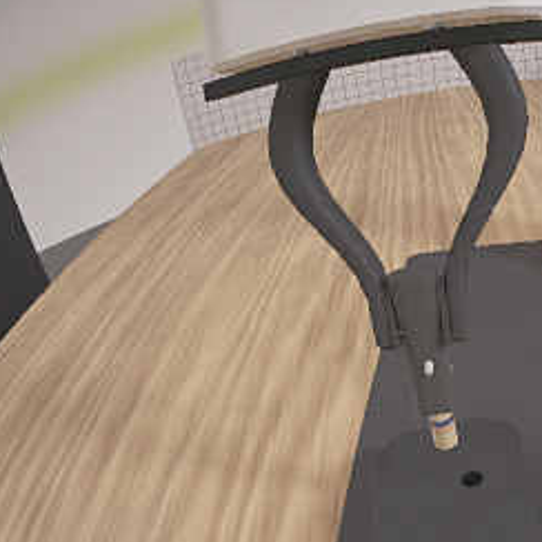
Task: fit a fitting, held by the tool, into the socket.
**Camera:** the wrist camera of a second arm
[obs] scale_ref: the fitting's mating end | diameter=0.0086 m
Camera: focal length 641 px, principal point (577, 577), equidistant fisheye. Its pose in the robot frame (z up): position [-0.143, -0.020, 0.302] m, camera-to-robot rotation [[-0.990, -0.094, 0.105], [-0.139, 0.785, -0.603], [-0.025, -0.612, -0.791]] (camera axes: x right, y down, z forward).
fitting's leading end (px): (446, 442)
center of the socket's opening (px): (472, 479)
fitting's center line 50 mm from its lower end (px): (421, 323)
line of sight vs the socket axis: 48 degrees
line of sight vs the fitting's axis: 51 degrees
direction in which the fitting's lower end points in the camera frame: [0.03, 0.61, 0.79]
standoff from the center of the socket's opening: 19.2 mm
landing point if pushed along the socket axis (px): (454, 480)
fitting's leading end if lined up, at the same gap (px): (464, 440)
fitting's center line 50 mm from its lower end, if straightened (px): (421, 323)

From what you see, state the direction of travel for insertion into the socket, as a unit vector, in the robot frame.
[0.00, 0.00, -1.00]

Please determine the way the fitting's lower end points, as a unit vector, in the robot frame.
[0.00, 0.00, -1.00]

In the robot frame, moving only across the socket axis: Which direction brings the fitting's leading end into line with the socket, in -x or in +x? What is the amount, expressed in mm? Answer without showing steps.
-x, 6.6 mm
